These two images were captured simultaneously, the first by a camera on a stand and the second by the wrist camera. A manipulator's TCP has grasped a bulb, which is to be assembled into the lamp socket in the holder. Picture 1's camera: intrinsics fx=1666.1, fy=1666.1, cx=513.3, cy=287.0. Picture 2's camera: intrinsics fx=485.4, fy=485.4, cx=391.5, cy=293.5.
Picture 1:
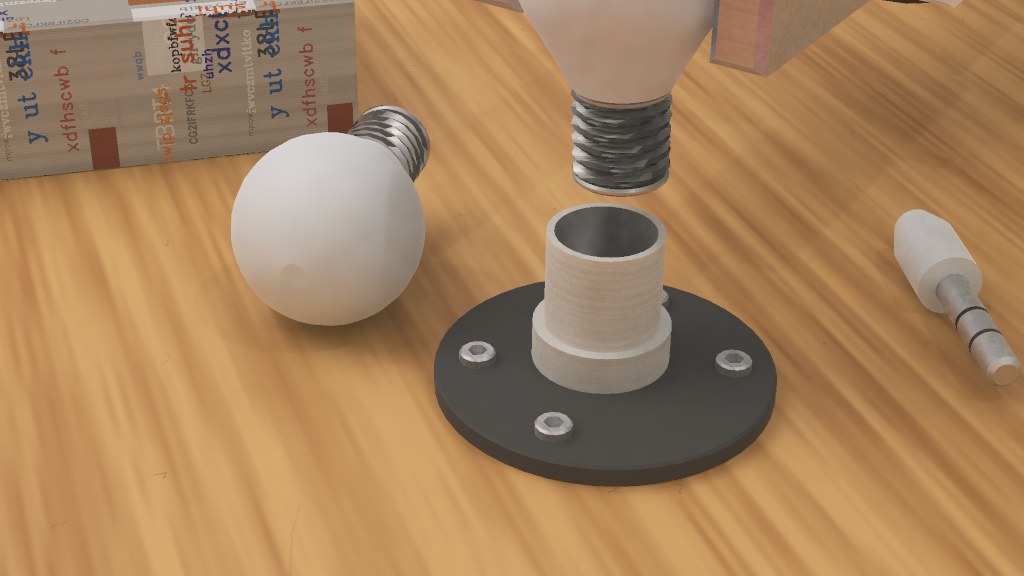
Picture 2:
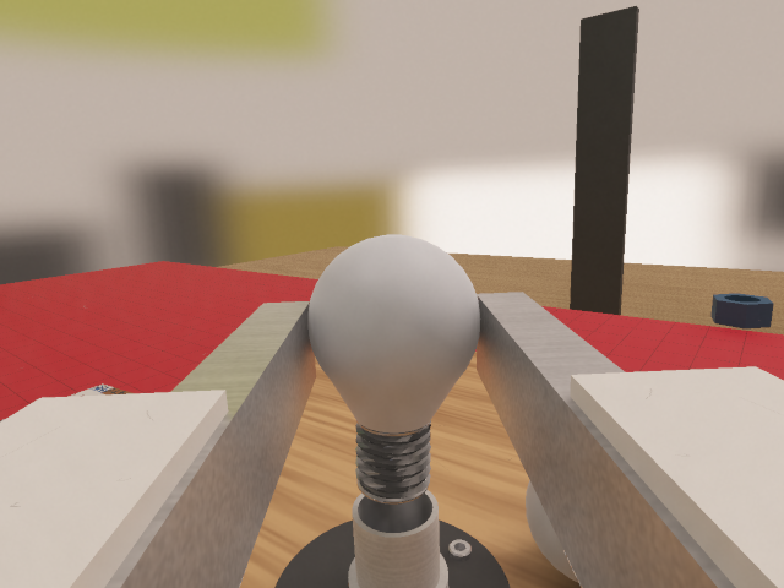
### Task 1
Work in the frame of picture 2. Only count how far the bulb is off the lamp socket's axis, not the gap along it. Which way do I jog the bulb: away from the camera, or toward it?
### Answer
away
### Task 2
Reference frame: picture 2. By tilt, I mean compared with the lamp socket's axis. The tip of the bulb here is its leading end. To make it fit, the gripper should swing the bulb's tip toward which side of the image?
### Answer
Right
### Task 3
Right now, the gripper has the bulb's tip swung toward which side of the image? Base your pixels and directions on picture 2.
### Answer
Left
